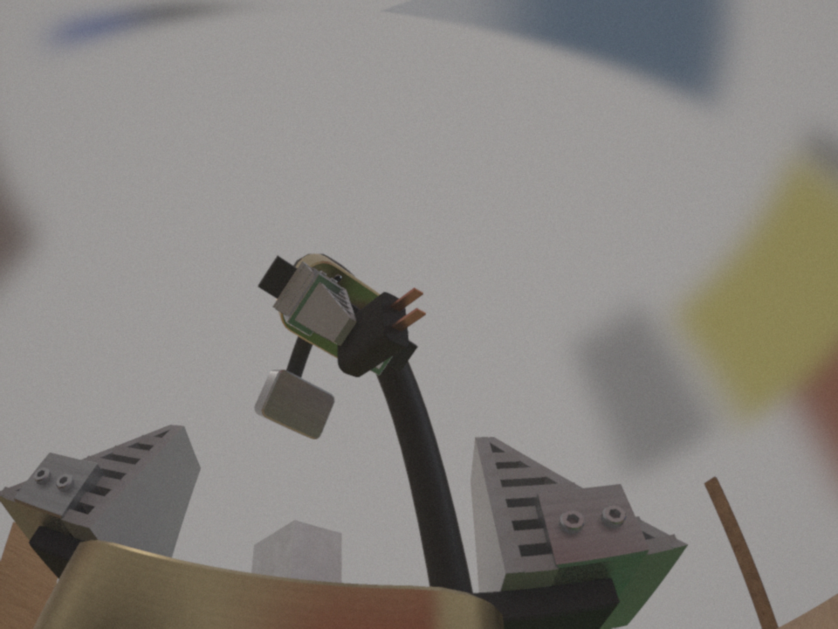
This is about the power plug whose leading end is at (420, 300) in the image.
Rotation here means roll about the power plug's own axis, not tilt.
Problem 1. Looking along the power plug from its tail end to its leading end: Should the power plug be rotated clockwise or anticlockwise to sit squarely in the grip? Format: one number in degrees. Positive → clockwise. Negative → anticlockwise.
-10.3

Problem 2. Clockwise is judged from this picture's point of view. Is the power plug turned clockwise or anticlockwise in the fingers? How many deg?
10.3 degrees anticlockwise

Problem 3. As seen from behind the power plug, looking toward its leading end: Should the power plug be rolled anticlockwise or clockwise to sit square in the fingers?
anticlockwise

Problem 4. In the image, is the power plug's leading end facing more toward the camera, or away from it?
toward
